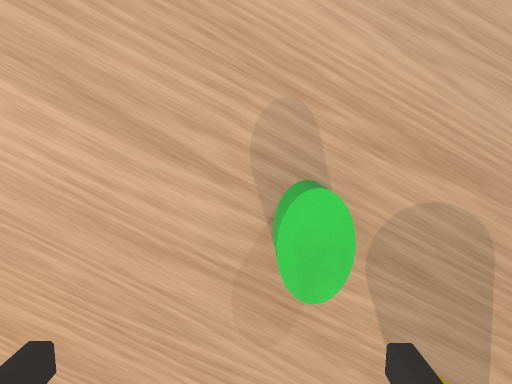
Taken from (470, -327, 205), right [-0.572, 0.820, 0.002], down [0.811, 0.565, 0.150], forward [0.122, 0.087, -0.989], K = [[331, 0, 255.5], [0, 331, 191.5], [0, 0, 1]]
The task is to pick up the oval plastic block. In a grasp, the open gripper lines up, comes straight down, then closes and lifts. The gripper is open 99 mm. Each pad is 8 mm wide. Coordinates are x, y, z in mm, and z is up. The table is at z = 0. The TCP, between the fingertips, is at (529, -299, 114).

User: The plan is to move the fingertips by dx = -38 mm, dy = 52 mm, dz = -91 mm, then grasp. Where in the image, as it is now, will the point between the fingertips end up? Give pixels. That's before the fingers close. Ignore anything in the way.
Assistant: (350, 253)

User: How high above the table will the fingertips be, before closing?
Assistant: 23 mm

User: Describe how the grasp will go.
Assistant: It's held firmly, and lifts cleanly.

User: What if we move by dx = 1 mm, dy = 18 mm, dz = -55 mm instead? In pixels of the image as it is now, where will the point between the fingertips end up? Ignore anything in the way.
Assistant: (264, 304)

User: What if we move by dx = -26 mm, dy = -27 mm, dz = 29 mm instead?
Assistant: (167, 283)
